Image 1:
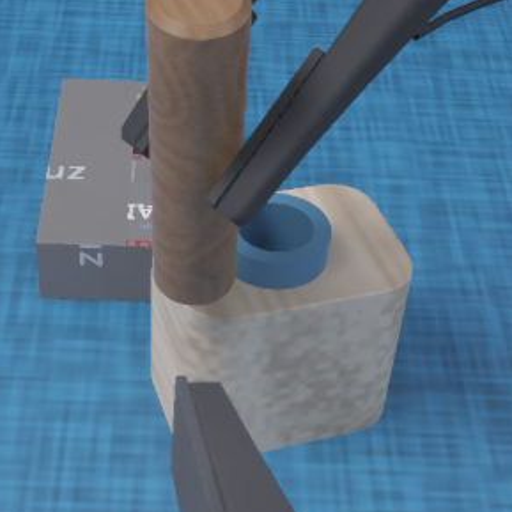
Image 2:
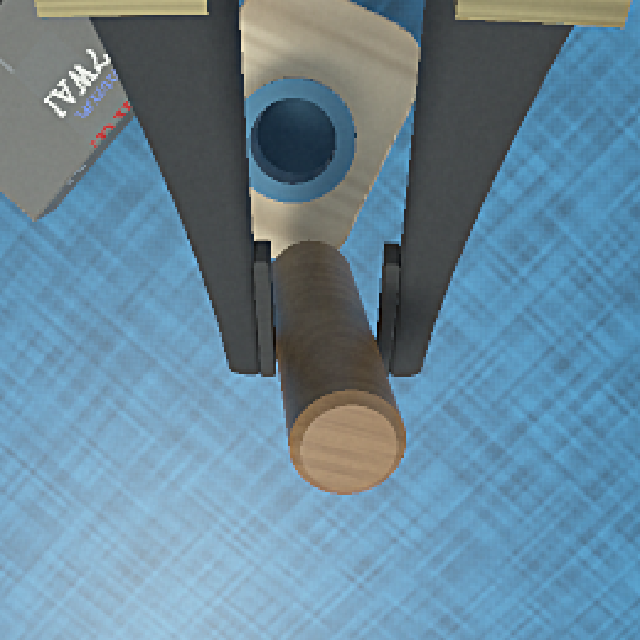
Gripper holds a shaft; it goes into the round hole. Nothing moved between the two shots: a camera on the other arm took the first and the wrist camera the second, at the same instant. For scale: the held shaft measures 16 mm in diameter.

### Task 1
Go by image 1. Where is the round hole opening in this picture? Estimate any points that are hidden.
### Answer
x=275, y=226

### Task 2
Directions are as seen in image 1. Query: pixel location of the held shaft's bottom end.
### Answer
x=194, y=277

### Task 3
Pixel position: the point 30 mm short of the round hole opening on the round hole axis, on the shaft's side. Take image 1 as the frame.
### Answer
x=288, y=104

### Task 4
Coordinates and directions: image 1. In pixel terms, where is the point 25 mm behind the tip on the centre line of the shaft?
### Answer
x=195, y=189

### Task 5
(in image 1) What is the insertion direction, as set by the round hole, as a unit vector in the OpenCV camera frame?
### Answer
[-0.05, 0.71, 0.70]

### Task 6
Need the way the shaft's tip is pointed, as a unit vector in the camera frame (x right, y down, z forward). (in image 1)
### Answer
[-0.03, 0.58, 0.81]

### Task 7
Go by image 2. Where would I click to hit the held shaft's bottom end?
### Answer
x=309, y=278

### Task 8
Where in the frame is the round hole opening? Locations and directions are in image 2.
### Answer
x=293, y=141

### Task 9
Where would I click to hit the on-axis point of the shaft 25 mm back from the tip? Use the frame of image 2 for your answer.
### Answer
x=321, y=329

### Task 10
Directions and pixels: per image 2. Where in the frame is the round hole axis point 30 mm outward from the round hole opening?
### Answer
x=282, y=158

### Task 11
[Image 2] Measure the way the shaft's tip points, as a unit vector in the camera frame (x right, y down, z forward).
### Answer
[-0.13, -0.41, 0.90]

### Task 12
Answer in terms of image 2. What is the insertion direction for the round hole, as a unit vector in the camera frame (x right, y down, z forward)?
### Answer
[-0.01, -0.29, 0.96]

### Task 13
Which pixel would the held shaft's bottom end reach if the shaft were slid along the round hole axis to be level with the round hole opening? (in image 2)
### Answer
x=309, y=275

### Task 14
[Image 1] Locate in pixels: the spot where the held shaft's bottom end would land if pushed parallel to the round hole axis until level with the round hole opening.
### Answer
x=194, y=287

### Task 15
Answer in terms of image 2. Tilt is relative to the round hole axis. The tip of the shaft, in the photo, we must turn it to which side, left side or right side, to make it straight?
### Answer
right

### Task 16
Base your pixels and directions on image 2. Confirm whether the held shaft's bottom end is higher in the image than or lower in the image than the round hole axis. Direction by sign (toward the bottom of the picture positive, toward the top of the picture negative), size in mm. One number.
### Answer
25.7

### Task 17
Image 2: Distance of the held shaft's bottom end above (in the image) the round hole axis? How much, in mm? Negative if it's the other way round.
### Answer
-25.7

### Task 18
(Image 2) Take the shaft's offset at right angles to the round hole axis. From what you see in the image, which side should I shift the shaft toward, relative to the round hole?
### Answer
The left

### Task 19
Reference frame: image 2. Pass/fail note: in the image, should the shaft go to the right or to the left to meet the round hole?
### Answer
To the left

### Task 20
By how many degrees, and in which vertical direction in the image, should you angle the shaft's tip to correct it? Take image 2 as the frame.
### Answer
7.7° down

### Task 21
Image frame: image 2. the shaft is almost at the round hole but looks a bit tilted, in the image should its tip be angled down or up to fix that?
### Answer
its tip should be angled down.

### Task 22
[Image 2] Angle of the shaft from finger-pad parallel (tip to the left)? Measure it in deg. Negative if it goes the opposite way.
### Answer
5.6

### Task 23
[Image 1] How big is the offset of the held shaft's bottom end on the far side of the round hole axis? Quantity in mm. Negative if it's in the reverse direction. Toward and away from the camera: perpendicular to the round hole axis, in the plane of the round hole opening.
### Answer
-20.7

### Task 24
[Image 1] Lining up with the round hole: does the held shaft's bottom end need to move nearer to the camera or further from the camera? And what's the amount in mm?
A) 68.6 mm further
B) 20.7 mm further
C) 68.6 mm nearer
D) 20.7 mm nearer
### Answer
B
